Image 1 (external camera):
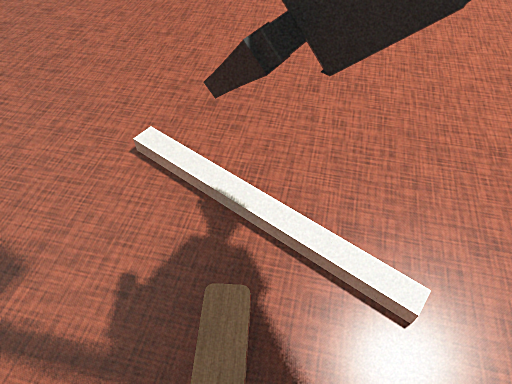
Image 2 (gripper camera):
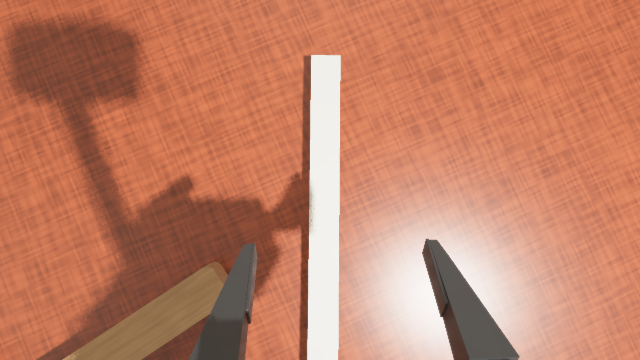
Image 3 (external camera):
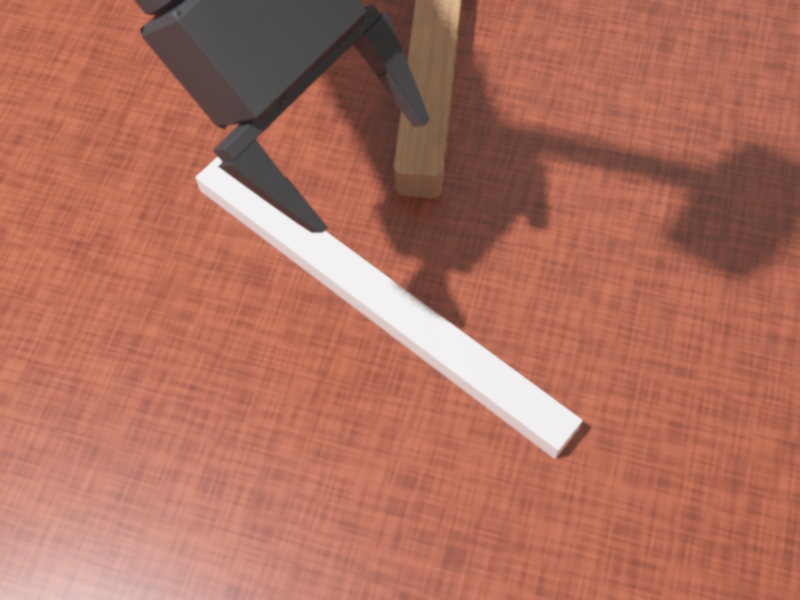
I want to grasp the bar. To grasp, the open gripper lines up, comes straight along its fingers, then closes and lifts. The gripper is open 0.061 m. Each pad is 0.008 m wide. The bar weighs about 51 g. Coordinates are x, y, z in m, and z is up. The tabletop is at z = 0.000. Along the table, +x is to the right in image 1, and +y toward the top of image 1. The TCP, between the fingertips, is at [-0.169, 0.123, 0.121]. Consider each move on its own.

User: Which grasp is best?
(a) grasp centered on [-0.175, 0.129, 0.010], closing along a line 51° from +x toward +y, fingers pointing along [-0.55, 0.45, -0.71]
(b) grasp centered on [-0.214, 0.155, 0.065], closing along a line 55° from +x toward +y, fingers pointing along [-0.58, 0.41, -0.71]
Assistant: (a)
